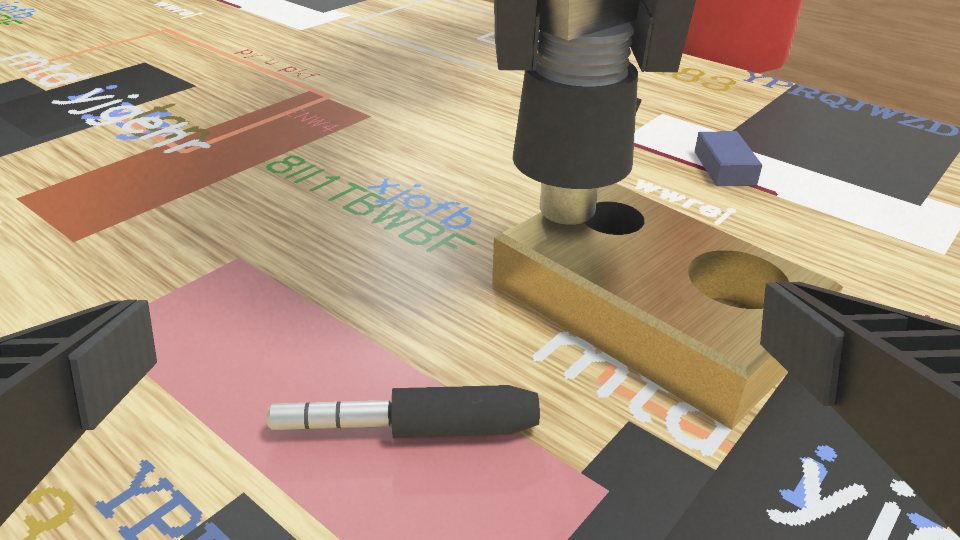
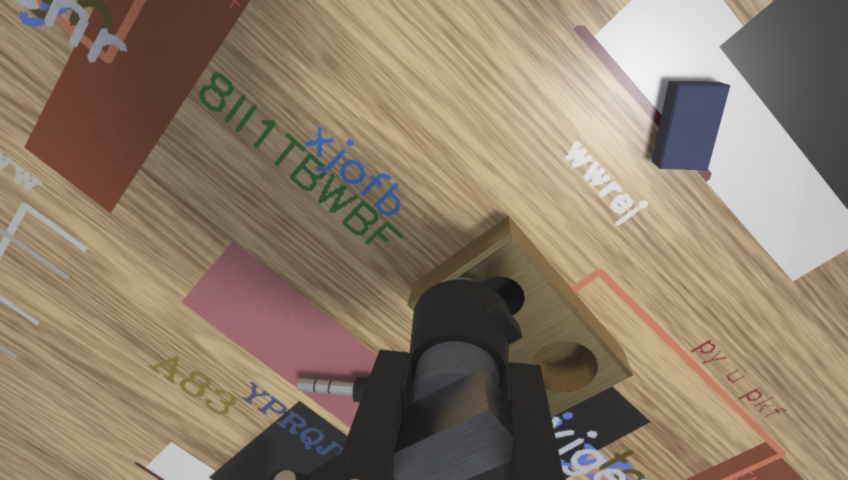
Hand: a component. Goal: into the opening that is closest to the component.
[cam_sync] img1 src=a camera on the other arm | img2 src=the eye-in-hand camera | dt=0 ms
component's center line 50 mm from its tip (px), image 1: (583, 53)
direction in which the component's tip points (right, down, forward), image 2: [0.12, -0.44, 0.89]
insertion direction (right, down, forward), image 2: [0.12, -0.44, 0.89]
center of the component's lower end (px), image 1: (567, 210)
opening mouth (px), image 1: (612, 217)
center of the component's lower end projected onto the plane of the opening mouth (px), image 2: (463, 292)
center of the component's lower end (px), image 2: (463, 295)
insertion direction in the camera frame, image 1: [-0.02, 0.81, 0.58]
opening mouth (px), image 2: (499, 298)
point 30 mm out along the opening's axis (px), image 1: (625, 129)
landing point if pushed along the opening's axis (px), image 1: (566, 215)
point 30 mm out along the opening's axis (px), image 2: (501, 345)
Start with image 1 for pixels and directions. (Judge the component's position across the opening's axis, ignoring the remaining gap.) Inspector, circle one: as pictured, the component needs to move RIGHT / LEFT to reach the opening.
Right
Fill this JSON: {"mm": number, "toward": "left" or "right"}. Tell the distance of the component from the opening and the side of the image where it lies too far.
{"mm": 14, "toward": "left"}
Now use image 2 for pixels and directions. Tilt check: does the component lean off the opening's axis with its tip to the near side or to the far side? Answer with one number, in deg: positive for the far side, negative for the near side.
0
